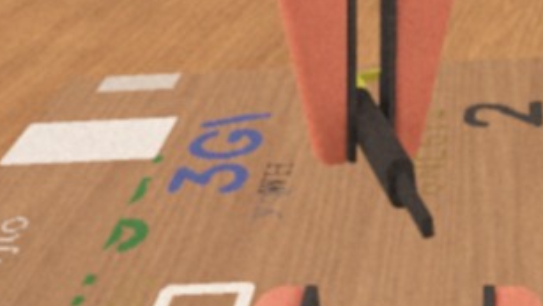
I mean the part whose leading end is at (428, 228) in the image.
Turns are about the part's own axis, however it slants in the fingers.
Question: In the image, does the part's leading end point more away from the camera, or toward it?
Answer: toward
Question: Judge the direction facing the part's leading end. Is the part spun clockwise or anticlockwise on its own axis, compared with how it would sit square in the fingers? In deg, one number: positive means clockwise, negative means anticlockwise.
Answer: -14.1
